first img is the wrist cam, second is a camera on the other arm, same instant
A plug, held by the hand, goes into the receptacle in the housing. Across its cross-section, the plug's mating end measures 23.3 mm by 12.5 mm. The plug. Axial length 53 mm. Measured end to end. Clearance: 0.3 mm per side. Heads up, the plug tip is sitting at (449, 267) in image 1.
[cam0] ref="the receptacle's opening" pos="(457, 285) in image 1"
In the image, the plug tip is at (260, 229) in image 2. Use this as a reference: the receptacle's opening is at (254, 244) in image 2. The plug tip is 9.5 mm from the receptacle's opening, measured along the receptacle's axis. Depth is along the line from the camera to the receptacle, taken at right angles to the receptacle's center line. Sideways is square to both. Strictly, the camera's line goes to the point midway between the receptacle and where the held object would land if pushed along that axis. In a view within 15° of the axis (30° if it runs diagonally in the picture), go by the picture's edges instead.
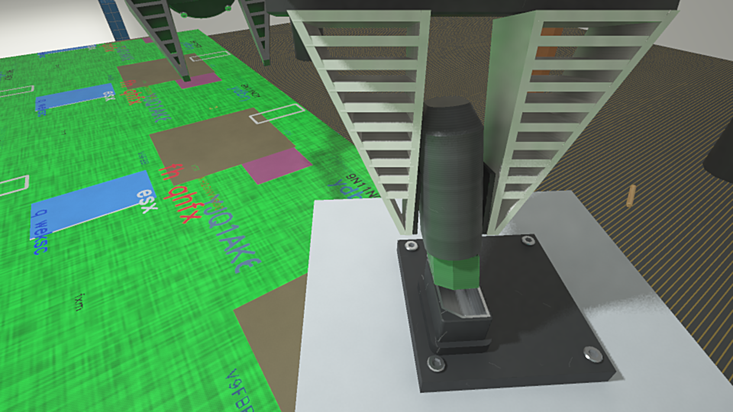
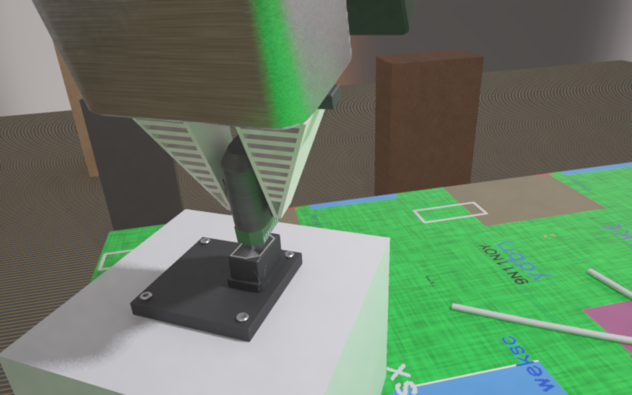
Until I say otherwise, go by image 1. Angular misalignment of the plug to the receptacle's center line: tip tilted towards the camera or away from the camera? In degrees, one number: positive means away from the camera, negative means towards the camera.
-12

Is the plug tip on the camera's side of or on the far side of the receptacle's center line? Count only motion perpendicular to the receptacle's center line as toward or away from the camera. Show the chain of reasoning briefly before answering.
Image 1: tip at (449, 267), receptacle at (457, 285)
Image 2: tip at (260, 229), receptacle at (254, 244)
Let g be the gap along the axis, d the offset away from image 1's camera, and s the offset to the right in image 1
s ≈ -3.6 mm
In image 1 it looks 4.8 mm out along the axis: 0.64 g + 0.76 d + 0.02 s = 4.8
In image 2 it looks 7.2 mm out along the axis: 0.86 g - 0.31 d + 0.41 s = 7.2
Solving: g = 9.5 mm, d = -1.6 mm
Answer: camera's side

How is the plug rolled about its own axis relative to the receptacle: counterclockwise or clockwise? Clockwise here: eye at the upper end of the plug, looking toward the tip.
clockwise

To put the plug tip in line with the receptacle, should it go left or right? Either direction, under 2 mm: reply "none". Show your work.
Tip at (449, 267), receptacle at (457, 285)
Gap along the axis ≈ 9.5 mm
Pushed straight in, it lands at (446, 286)
Its miss has a component of 10.8 px left
Scale that way ≈ 3.04 px/mm
Offset = 10.8 / 3.04 = 3.6 mm
Answer: right
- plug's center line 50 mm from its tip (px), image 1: (445, 112)
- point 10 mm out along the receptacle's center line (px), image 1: (462, 266)
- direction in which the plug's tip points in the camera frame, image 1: [0.12, 0.91, 0.40]
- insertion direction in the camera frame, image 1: [0.01, 0.77, 0.63]
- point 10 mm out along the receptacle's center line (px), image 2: (252, 227)
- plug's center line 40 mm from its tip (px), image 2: (248, 165)
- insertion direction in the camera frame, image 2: [0.04, 0.90, 0.44]
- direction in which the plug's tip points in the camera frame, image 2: [0.04, 0.74, 0.67]
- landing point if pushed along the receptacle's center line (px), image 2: (262, 245)

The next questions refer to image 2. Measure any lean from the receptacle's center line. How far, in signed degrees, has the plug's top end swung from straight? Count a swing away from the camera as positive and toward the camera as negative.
-16°

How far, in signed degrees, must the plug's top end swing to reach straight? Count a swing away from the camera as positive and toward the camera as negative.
+16°
